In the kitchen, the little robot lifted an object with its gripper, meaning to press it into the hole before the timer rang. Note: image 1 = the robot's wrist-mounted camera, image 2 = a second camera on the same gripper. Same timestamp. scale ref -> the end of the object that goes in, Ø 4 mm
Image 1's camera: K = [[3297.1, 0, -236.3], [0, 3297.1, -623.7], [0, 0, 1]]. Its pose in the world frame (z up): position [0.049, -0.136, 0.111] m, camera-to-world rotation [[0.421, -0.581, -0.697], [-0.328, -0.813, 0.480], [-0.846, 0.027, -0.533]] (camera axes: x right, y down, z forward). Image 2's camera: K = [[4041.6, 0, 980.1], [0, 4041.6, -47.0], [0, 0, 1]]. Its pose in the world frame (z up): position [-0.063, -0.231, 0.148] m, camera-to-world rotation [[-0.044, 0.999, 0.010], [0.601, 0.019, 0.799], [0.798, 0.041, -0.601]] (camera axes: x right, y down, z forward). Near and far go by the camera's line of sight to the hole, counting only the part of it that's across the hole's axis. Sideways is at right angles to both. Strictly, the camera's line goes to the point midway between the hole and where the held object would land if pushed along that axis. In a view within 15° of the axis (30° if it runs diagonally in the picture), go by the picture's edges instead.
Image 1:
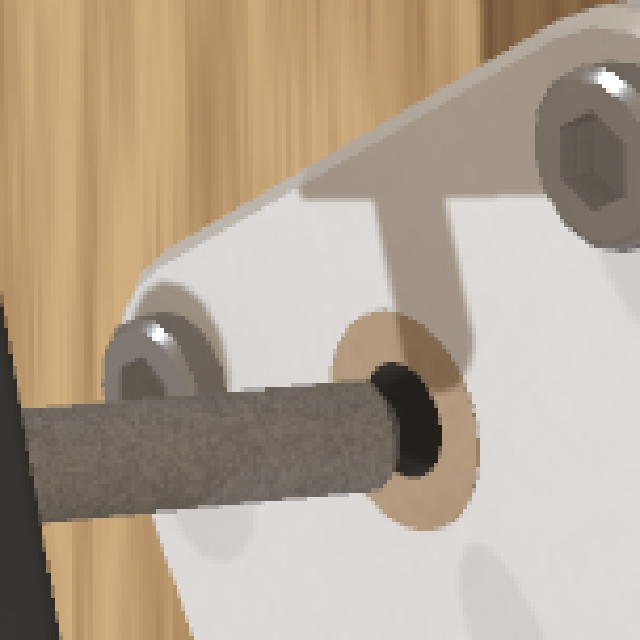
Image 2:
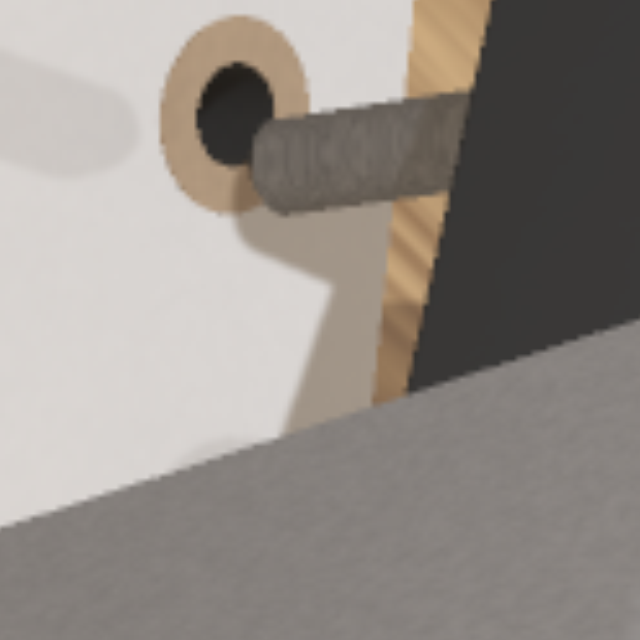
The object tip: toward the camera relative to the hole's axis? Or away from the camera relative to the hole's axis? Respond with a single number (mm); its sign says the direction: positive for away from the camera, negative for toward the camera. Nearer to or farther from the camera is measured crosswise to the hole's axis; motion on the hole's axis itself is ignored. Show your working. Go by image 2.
Image 2: leading end at x=269, y=169, hole at x=235, y=114
Image 1: leading end at x=382, y=434, hole at x=403, y=419
Let g be the gap along the axis, d the offset away from image 2's camera, and s the offset downward in image 2
s ≈ 2.1 mm
In image 2 it looks 1.6 mm out along the axis: 0.68 g + 0.73 d - 0.01 s = 1.6
In image 1 it looks 0.3 mm across the axis (down is positive): -0.99 d - 0.1 s = 0.3
Solving: g = 2.9 mm, d = -0.5 mm
Answer: -0.5
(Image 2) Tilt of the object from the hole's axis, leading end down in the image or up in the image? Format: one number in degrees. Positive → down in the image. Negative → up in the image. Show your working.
Leading end at x=269, y=169
10 mm back along its center line: x=472, y=139
If it were straight, that would be at x=444, y=187
The difference has a component of 51.1 px up in the image
At about 25.13 px/mm, that's 51.1 / 25.13 = 2.0 mm
Its rear end leans asin(2.0 / 10) = 12° that way, so its leading end points down in the image
Answer: 12
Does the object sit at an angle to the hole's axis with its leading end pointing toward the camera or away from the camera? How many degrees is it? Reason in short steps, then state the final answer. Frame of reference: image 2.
Leading end at x=269, y=169
10 mm back along its center line: x=472, y=139
If it were straight, that would be at x=444, y=187
The difference has a component of 28.6 px away from the camera
At about 17.58 px/mm, that's 28.6 / 17.58 = 1.6 mm
Its rear end leans asin(1.6 / 10) = 9° that way, so its leading end points toward the camera
Answer: 9 degrees toward
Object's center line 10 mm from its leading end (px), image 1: x=139, y=456
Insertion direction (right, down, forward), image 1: [0.85, -0.03, 0.53]
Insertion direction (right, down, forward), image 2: [-0.80, -0.04, 0.60]
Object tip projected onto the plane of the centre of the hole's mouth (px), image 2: x=220, y=163
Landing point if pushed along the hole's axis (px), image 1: x=440, y=418
